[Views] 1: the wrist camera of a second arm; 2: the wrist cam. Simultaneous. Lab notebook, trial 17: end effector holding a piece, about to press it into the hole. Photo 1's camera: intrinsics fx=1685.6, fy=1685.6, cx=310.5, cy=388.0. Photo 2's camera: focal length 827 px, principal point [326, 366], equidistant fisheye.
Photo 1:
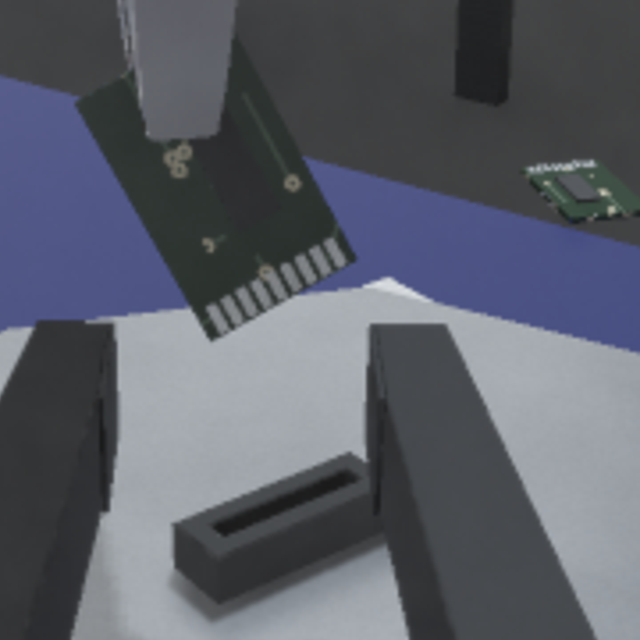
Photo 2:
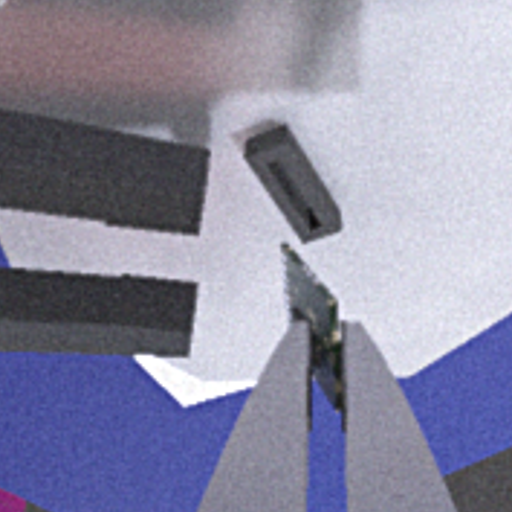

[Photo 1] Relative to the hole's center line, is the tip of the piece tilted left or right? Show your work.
Tip at [283, 300]
20 mm back along its center line: [202, 153]
If it were straight, that would be at [282, 143]
The difference has a component of 81.0 px left
At about 8.68 px/mm, that's 81.0 / 8.68 = 9.3 mm
Its tail end leans asin(9.3 / 20) = 28° that way, so its tip points right
Final answer: right
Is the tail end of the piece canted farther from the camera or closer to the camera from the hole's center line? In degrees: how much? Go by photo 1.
14° farther
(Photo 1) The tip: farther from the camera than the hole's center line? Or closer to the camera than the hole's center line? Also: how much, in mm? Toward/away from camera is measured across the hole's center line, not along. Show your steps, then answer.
Photo 1: tip at [283, 300], hole at [287, 501]
Photo 2: tip at [287, 291], hole at [294, 196]
Let g be the gap along the axis, d the offset away from photo 1's camera, and s the offset to the right in photo 1
s ≈ -0.1 mm
In photo 1 it looks 23.9 mm out along the axis: 0.84 g + 0.55 d = 23.9
In photo 2 it looks -0.6 mm across the axis (right is positive): 0.99 d - 0.13 s = -0.6
Solving: g = 28.9 mm, d = -0.6 mm
Final answer: 0.6 mm closer
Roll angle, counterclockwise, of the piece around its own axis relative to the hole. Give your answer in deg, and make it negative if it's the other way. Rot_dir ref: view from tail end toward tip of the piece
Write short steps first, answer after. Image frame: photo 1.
Across its tip, its midline runs from [210, 342] to [357, 259]
Matched to the hole, that would run from [220, 344] to [344, 258]
So it's rolled about 25° clockwise
Final answer: -25
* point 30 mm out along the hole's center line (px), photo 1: [284, 290]
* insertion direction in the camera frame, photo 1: [0.00, 0.87, 0.49]
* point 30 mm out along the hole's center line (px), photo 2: [290, 296]
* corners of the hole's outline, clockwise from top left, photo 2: [265, 164], [278, 159], [322, 227], [309, 231]
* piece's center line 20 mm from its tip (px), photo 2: [316, 330]
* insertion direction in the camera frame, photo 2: [0.00, -0.79, 0.61]
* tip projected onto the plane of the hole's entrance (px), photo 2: [292, 196]
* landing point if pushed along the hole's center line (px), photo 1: [286, 503]
